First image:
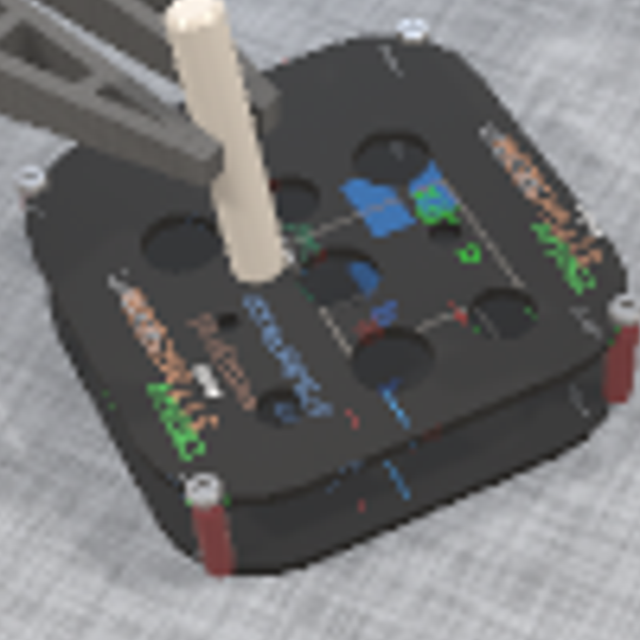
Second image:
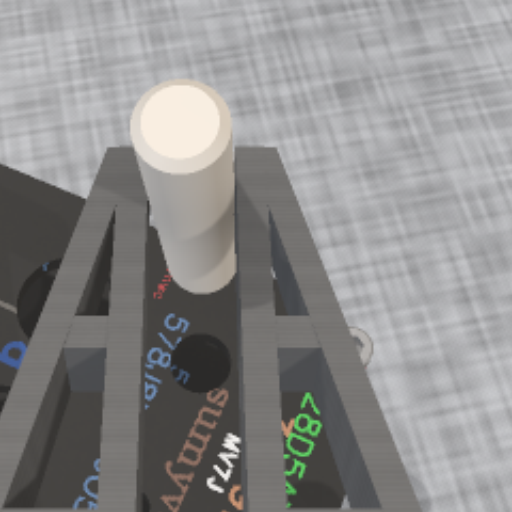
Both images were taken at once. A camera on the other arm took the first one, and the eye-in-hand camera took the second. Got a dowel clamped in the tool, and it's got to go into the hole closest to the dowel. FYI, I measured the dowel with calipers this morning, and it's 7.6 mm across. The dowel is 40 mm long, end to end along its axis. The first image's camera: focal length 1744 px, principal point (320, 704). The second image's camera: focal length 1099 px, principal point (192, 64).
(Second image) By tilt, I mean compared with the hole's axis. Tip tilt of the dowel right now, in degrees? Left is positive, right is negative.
-3°

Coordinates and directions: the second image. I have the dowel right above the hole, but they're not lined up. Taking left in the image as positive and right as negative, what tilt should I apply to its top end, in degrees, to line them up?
-3°

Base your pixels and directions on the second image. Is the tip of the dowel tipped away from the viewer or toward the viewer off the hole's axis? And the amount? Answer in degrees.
away, 11°

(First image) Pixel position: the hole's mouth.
(280, 407)

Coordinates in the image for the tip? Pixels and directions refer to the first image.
(260, 269)

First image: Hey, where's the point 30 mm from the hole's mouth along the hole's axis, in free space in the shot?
(261, 272)

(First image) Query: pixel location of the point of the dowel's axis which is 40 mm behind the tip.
(193, 8)

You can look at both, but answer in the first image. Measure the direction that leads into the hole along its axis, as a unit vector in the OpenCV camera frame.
[0.07, 0.48, 0.87]

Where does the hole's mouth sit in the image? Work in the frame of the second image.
(200, 362)

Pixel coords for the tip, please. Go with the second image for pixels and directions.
(202, 260)

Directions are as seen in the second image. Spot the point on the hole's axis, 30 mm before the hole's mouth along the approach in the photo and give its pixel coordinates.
(202, 262)

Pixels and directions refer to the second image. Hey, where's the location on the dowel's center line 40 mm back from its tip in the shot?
(180, 123)

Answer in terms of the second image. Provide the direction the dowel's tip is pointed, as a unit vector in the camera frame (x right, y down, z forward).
[0.05, 0.42, 0.91]

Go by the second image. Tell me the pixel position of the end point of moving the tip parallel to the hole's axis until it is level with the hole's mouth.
(200, 362)

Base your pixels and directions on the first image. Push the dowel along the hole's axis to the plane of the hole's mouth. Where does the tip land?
(279, 407)
